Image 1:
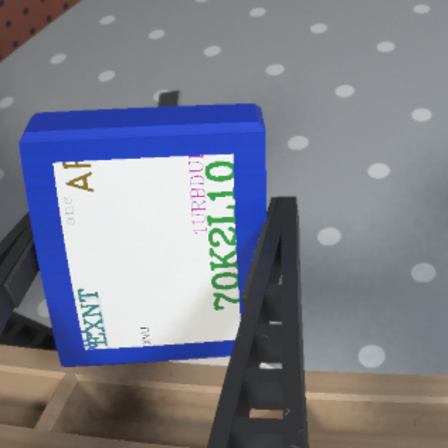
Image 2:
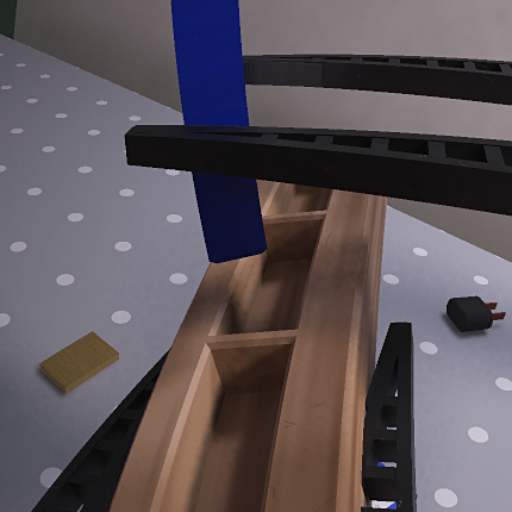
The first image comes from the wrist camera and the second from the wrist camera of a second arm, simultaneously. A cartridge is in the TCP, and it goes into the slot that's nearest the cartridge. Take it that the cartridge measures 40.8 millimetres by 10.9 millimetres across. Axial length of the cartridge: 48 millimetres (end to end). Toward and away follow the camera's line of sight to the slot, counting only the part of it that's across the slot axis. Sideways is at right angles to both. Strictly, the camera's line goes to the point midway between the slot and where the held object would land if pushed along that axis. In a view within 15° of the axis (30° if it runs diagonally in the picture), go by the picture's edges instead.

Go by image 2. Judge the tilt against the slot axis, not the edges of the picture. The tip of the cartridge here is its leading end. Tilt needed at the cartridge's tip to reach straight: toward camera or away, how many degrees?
Away, 3.4°
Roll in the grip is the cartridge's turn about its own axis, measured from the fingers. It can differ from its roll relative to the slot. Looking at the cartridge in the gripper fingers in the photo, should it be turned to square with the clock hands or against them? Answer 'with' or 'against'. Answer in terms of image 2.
with
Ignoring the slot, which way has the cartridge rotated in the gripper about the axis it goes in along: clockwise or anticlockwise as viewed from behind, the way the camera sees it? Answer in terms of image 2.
anticlockwise
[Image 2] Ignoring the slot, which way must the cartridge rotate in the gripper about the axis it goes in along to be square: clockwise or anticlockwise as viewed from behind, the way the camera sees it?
clockwise
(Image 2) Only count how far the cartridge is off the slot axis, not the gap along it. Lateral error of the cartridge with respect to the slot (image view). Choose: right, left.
Left
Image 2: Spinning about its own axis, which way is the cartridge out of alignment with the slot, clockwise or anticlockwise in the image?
It's out anticlockwise.
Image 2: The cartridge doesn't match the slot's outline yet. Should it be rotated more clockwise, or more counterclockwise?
It should be rotated more clockwise.
